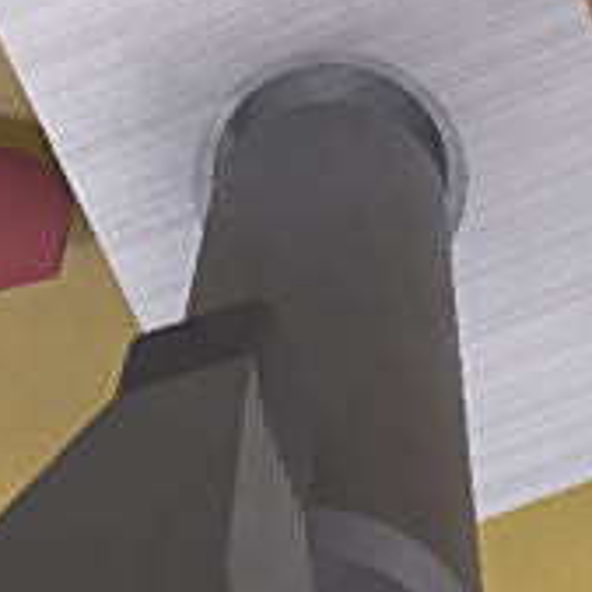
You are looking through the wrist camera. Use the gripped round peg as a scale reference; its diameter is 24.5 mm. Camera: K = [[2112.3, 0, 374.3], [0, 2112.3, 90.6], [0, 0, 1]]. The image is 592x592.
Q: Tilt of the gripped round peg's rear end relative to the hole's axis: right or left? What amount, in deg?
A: 0°

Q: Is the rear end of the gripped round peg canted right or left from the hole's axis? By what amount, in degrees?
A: 0°

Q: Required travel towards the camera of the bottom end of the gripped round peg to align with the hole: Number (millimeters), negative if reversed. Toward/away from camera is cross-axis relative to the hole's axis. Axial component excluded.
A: 0.3

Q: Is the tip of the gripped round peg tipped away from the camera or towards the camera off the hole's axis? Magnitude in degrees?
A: 0°

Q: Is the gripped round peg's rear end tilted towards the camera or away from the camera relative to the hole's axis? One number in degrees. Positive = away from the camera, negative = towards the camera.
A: 0

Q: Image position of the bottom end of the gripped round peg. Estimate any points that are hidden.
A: (328, 208)

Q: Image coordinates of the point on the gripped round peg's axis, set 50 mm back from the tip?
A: (315, 423)

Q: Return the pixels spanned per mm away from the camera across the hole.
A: 8.8

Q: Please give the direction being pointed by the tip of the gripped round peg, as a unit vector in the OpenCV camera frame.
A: [0.00, -0.29, 0.96]

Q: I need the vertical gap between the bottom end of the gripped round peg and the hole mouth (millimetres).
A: 6.9 mm

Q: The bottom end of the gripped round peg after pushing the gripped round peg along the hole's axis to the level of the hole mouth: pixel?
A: (330, 185)

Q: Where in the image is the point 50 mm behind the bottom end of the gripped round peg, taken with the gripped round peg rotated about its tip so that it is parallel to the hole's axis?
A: (315, 423)

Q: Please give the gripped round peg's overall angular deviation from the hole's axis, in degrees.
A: 0°
